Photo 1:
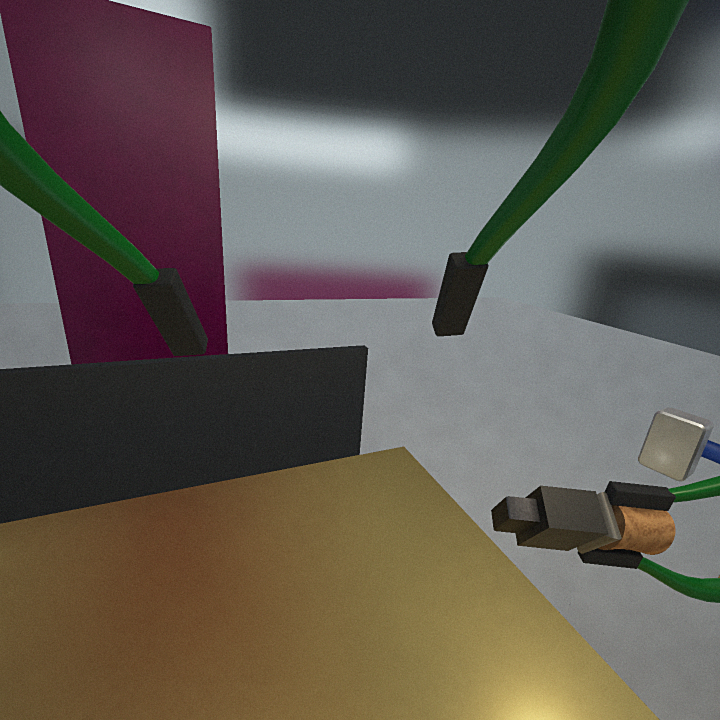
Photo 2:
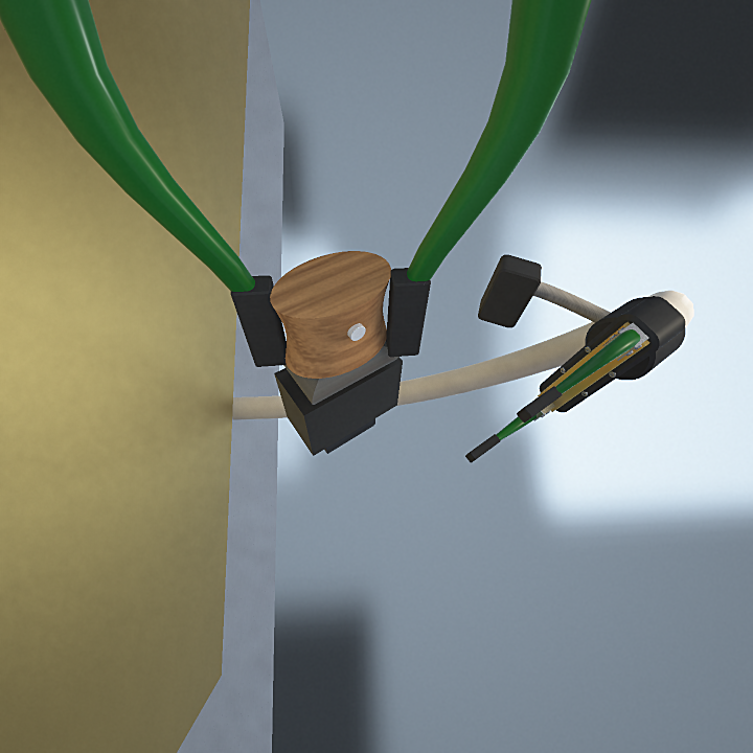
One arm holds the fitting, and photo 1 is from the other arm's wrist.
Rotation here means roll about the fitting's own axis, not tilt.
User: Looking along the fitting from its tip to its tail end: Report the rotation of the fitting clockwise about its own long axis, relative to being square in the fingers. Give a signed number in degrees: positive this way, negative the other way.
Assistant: 29
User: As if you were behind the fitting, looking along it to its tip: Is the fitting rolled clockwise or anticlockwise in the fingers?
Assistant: Anticlockwise
